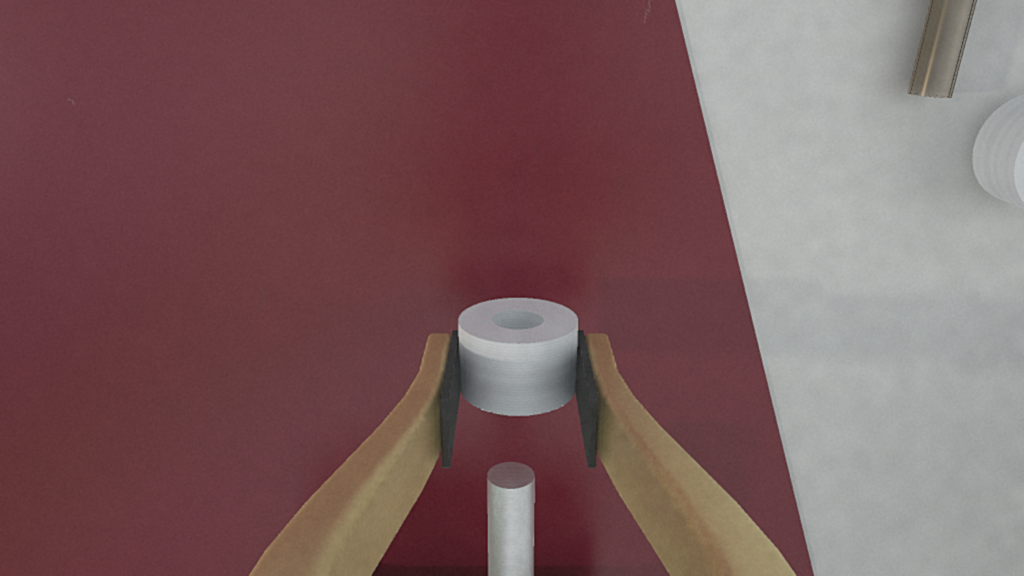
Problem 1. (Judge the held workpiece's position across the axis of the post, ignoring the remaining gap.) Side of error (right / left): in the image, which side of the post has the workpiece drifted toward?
Right

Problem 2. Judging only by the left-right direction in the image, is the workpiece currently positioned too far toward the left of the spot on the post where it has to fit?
No

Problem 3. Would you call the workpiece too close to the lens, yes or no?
No
